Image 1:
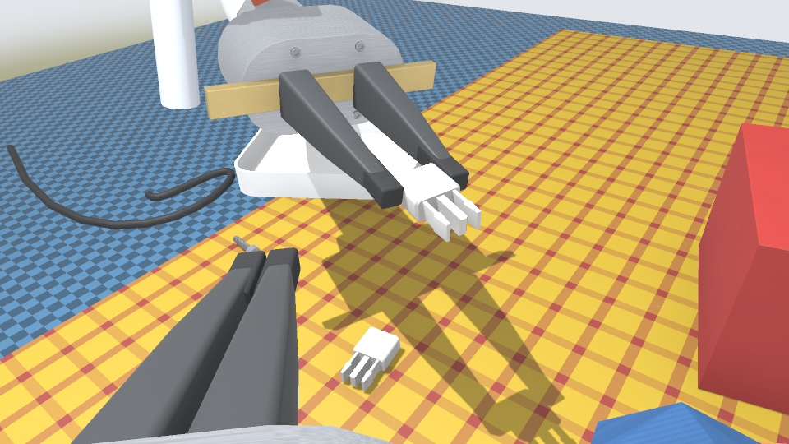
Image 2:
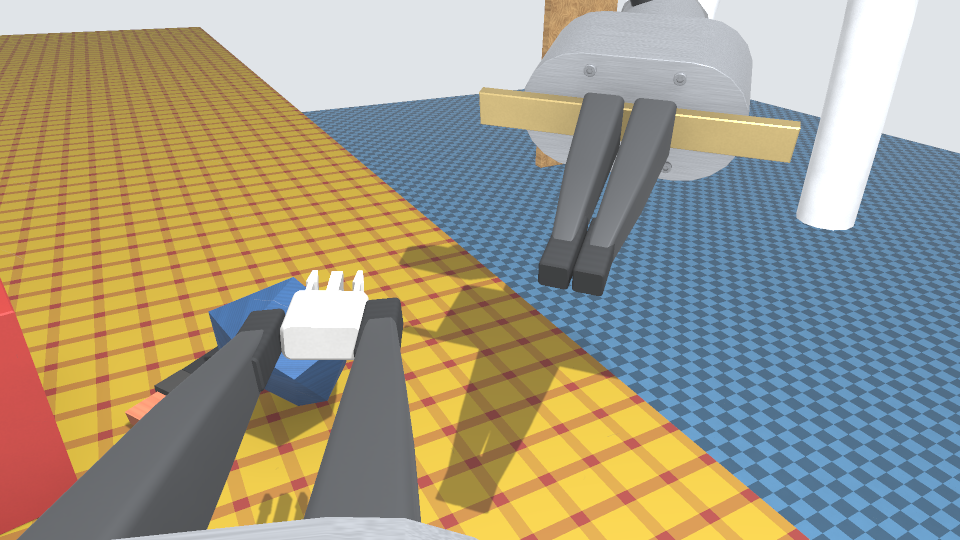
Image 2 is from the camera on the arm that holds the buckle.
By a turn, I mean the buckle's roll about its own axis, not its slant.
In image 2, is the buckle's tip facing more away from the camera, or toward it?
Away
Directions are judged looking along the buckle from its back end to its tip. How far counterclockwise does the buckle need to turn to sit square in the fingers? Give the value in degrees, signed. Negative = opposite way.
+7
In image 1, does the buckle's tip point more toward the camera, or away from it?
Toward
